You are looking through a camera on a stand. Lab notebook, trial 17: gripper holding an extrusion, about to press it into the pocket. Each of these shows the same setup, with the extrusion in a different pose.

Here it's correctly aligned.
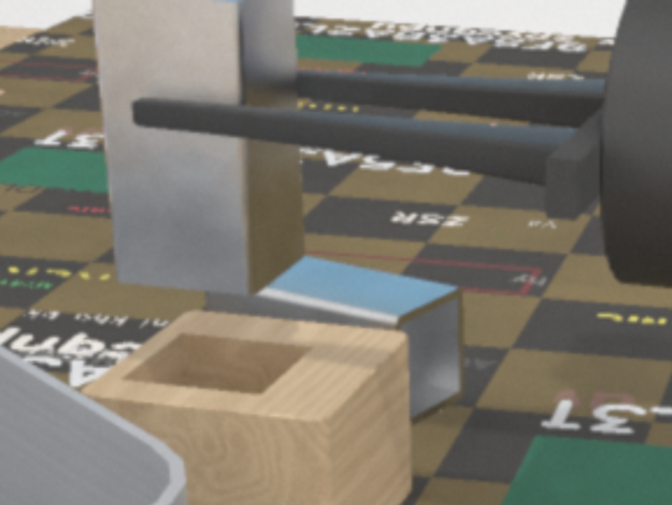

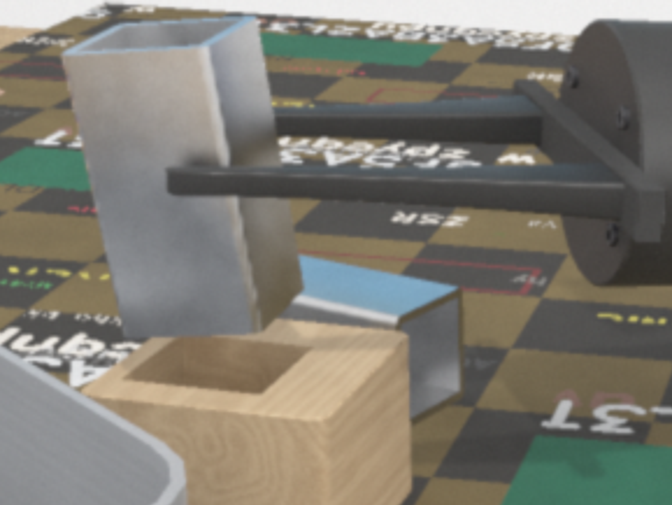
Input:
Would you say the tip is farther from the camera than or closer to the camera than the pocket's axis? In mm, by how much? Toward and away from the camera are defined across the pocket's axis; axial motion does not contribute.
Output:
0 mm
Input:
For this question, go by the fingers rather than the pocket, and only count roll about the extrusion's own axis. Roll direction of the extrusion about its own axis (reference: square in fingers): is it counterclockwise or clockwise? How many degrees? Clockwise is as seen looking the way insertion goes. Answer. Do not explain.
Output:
clockwise, 29 degrees
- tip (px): [216, 311]
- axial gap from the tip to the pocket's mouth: 11 mm

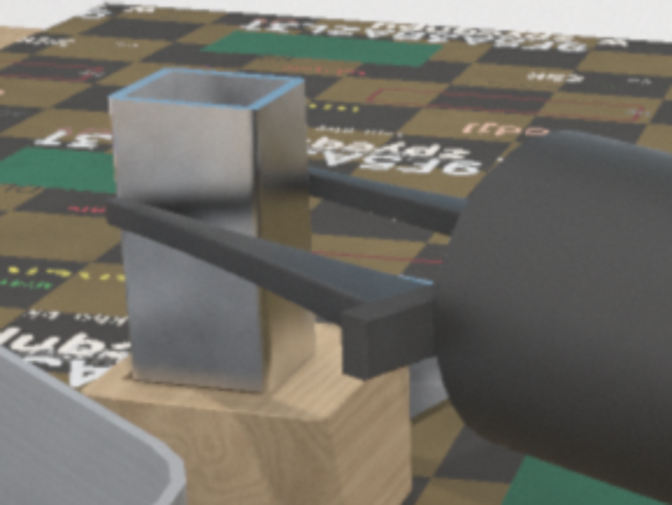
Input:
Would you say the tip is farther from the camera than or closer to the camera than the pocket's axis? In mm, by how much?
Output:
closer, 3 mm
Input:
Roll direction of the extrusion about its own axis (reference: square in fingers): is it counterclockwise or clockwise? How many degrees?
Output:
counterclockwise, 28 degrees
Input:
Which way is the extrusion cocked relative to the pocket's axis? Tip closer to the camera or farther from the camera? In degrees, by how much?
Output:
0 degrees
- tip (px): [226, 361]
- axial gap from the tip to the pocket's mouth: 1 mm

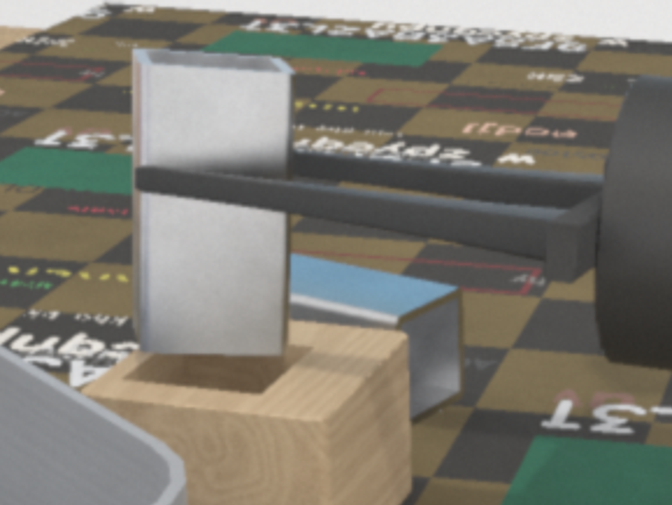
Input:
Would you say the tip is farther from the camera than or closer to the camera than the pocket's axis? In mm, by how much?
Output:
farther, 3 mm
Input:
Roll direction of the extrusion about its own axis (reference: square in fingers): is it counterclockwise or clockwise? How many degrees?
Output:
counterclockwise, 28 degrees
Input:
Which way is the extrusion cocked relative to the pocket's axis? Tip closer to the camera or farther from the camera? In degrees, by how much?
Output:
closer, 6 degrees
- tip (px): [209, 337]
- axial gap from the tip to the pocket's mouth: 5 mm

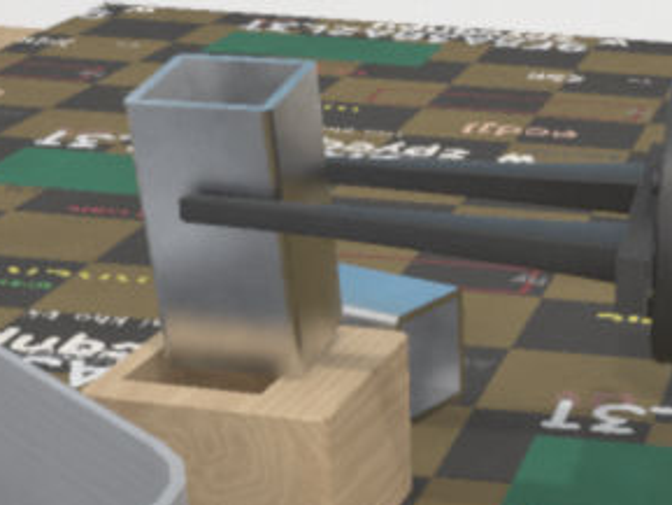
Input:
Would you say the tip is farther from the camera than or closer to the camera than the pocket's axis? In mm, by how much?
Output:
farther, 5 mm
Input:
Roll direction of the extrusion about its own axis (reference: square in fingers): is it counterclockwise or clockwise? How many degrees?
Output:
clockwise, 6 degrees
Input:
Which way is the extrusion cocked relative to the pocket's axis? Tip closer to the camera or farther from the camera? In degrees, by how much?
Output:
farther, 6 degrees
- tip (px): [257, 340]
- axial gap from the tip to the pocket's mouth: 3 mm

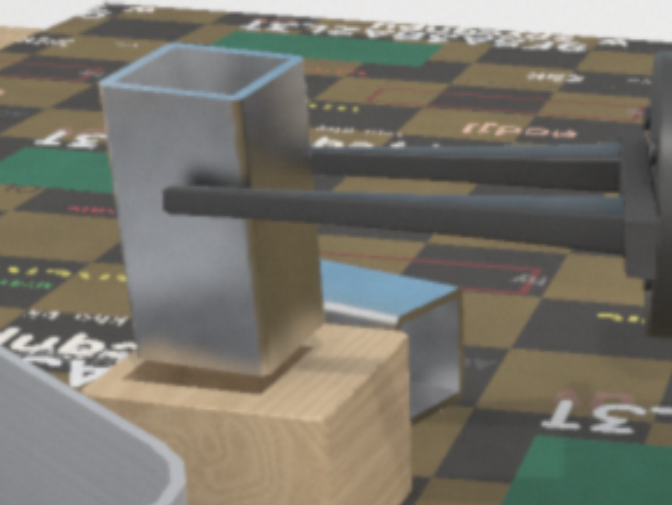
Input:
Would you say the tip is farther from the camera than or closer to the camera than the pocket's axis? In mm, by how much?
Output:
closer, 1 mm
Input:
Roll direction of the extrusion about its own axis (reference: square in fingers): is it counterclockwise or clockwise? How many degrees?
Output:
clockwise, 18 degrees
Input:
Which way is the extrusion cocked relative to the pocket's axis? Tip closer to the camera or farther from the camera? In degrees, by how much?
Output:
farther, 5 degrees
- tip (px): [233, 338]
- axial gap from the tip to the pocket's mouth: 6 mm

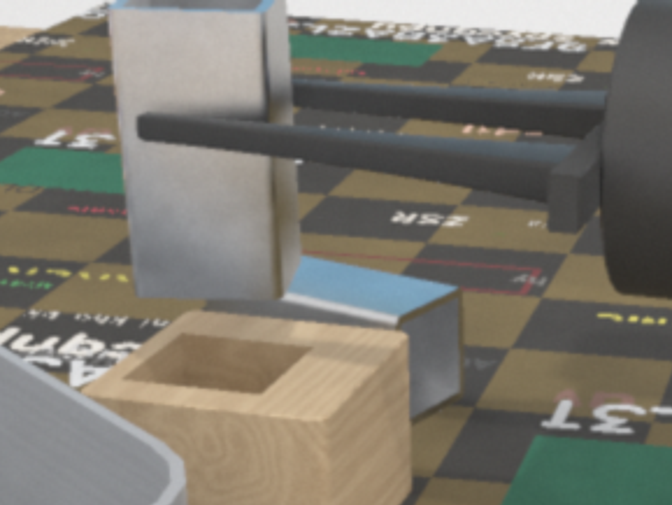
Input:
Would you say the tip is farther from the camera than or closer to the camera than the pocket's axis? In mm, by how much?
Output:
farther, 4 mm
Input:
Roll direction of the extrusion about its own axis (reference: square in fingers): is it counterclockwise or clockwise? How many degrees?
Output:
counterclockwise, 13 degrees
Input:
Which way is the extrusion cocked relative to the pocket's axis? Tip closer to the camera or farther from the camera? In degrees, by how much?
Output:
closer, 1 degree
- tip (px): [220, 277]
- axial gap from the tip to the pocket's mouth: 17 mm

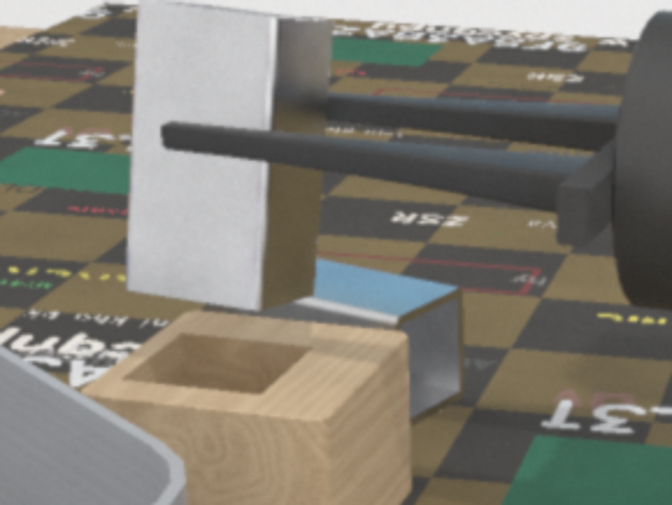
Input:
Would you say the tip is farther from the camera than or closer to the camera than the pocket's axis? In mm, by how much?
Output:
farther, 1 mm
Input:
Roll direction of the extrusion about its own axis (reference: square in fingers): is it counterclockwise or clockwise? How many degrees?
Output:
0 degrees
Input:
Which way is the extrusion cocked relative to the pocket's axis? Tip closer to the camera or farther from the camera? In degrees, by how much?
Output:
closer, 9 degrees
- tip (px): [222, 292]
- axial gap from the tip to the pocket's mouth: 15 mm
